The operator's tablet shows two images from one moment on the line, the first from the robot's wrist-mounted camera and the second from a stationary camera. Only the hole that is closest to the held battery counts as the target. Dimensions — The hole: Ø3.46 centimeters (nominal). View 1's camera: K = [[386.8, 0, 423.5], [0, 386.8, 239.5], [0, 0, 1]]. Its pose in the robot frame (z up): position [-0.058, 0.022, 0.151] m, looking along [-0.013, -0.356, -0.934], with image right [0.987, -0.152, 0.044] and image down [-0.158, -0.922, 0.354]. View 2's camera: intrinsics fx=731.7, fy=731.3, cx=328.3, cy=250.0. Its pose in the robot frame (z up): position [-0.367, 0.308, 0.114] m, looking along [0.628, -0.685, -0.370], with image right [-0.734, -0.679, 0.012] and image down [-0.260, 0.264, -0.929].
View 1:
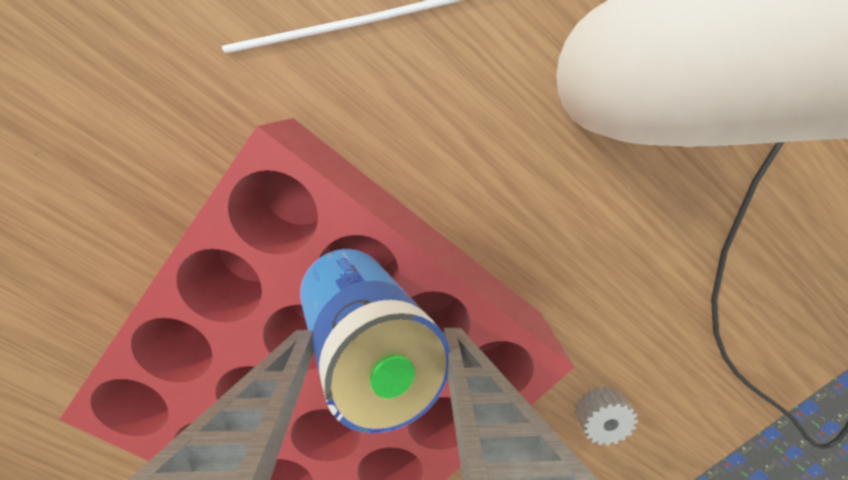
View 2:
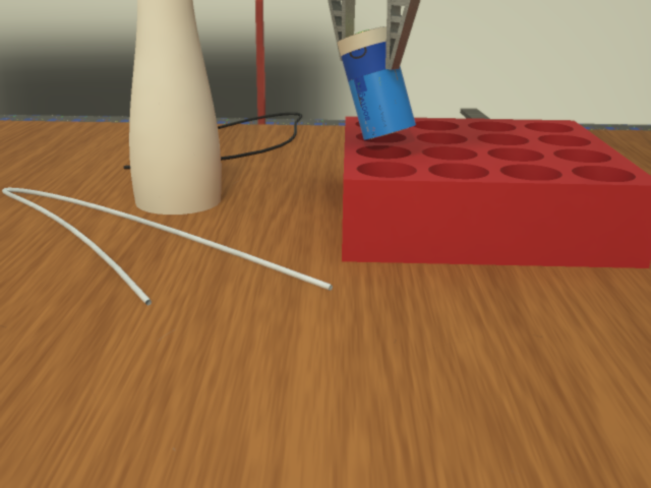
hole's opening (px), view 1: (357, 273)
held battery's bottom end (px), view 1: (344, 290)
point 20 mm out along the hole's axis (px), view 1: (351, 296)
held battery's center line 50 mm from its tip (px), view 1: (379, 353)
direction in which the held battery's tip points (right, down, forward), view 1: [-0.38, -0.23, 0.90]
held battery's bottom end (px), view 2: (389, 132)
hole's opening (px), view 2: (383, 151)
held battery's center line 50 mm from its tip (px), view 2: (368, 52)
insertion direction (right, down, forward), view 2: [-0.01, 0.93, 0.37]
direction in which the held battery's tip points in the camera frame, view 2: [0.28, 0.95, 0.16]
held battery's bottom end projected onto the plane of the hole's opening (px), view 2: (389, 152)
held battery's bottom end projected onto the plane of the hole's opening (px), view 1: (348, 275)
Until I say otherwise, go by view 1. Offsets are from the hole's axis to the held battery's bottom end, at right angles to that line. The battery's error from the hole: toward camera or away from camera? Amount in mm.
Away from camera, 2.2 mm.
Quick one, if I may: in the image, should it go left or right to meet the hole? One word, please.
right
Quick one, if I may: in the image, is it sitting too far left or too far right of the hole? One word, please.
left
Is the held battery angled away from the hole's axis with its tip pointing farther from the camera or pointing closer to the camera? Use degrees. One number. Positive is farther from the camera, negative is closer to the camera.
12.0
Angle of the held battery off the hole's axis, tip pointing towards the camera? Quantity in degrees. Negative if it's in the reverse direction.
-12.0
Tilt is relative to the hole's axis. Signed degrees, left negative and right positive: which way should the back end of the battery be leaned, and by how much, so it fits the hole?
-16.9°
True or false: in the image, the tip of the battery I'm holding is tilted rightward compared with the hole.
False
